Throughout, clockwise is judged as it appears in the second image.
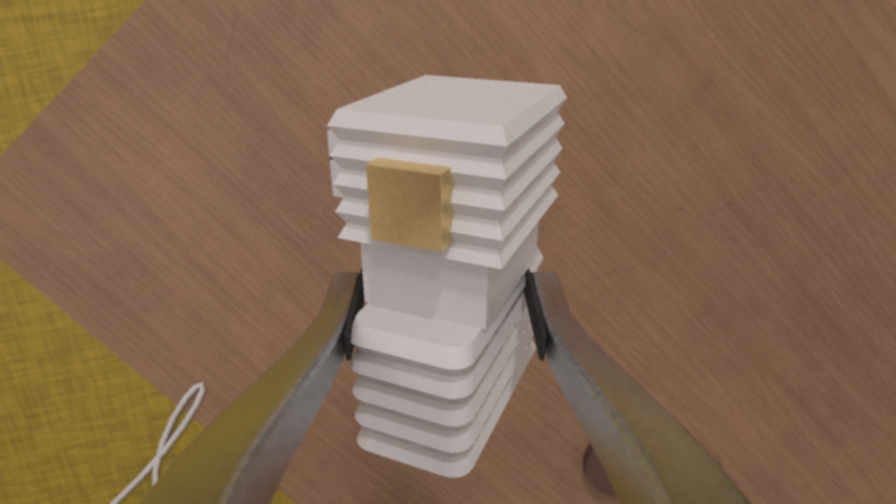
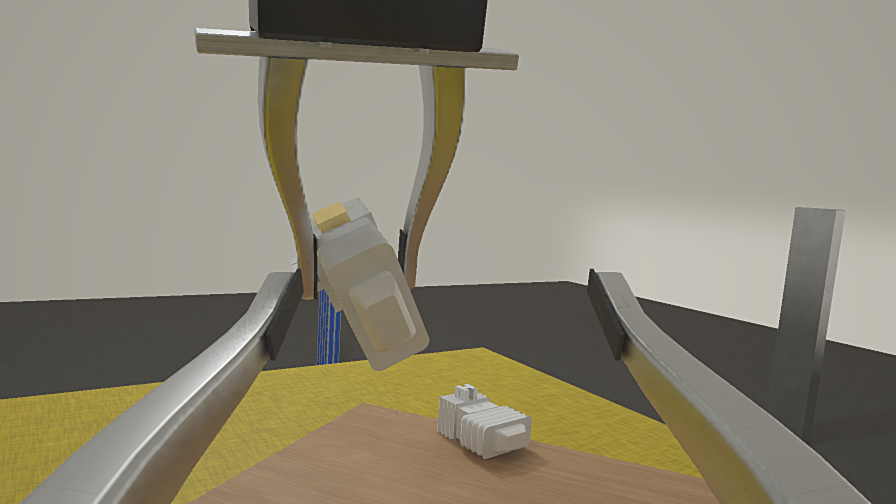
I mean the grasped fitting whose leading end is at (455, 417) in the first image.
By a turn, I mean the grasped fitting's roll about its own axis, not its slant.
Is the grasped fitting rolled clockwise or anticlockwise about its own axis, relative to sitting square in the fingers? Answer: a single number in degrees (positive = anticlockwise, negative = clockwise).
24

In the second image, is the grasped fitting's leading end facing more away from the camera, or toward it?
Toward

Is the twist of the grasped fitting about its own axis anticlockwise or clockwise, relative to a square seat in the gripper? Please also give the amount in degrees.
24° anticlockwise
